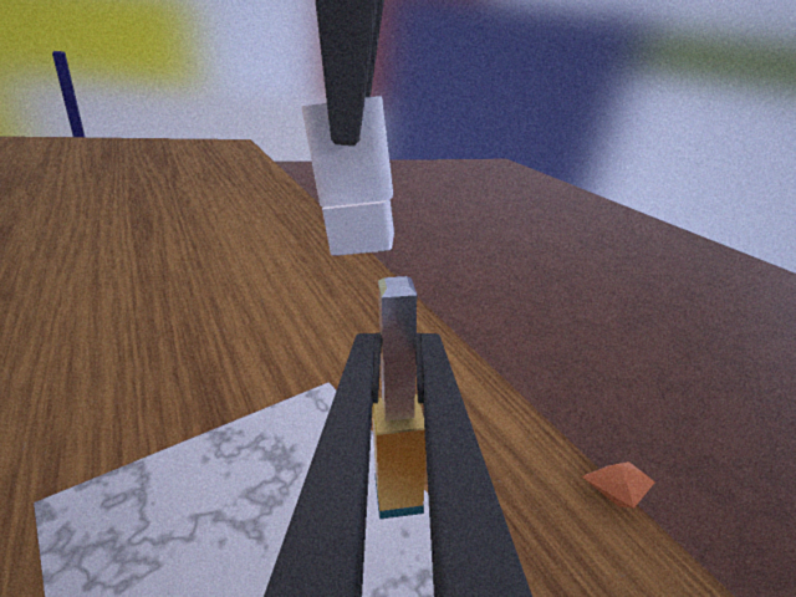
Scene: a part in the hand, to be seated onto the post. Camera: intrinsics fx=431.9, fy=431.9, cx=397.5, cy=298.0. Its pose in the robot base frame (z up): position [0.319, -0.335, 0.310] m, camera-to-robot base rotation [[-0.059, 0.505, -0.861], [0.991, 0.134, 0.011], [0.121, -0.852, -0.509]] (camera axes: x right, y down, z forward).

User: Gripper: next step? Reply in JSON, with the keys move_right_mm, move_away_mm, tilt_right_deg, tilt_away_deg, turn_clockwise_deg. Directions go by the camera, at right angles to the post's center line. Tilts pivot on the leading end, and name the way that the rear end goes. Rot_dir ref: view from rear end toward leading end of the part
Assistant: {"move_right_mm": 10.3, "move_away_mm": -4.0, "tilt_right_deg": 6, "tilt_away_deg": -6, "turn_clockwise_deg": -9}
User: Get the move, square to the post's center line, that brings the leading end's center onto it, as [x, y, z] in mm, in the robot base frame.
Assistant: [2.9, 10.6, 1.3]
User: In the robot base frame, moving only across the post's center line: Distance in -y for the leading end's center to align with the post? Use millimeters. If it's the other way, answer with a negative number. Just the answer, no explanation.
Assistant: -10.6
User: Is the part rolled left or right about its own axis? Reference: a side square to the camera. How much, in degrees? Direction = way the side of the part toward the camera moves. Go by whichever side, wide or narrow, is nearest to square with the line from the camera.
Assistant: left, 9°
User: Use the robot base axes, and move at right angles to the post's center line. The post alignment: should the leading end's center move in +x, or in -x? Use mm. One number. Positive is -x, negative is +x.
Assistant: -2.9
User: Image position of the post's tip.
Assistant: [397, 282]
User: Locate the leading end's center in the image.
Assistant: [364, 244]
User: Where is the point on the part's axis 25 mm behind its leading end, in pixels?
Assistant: [351, 163]
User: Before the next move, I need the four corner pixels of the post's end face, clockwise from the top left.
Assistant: [384, 277], [406, 276], [409, 286], [387, 288]
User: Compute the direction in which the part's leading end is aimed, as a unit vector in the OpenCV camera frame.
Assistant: [0.11, 0.90, 0.41]
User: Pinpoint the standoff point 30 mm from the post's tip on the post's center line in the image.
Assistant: [396, 191]
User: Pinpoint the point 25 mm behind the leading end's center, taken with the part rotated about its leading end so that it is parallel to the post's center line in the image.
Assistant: [360, 164]
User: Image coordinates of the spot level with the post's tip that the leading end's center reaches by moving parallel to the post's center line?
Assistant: [365, 277]
